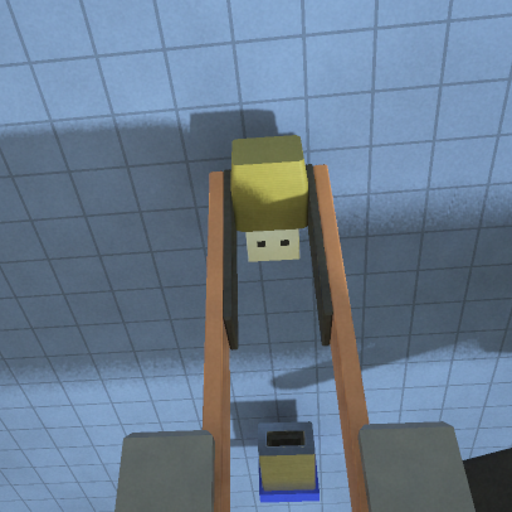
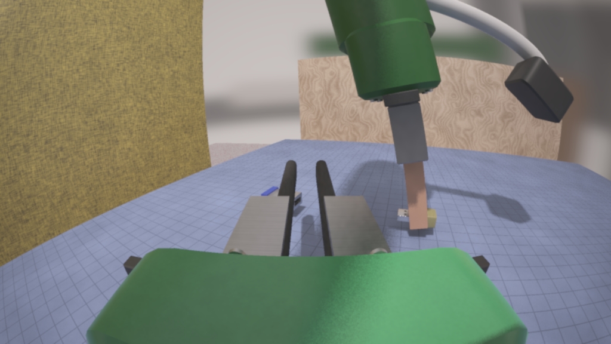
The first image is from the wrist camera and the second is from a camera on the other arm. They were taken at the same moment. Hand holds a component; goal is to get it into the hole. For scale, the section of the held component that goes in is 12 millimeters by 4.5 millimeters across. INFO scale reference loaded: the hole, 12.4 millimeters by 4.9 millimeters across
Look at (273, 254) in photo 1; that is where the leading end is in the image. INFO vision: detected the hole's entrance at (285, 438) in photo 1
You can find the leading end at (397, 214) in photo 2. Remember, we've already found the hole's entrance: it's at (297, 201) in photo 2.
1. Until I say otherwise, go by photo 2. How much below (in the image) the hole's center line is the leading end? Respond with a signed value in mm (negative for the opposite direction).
-0.1

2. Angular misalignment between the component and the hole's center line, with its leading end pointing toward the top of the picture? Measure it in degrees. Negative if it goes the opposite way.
0
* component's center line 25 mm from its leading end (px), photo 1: (268, 168)
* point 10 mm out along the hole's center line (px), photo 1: (284, 422)
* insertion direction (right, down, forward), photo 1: [0.09, 0.81, 0.58]
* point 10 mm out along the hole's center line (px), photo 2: (308, 202)
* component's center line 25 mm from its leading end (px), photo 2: (429, 217)
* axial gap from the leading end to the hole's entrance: 84.7 mm
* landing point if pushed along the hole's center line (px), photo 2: (297, 201)
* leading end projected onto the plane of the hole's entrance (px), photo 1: (285, 438)
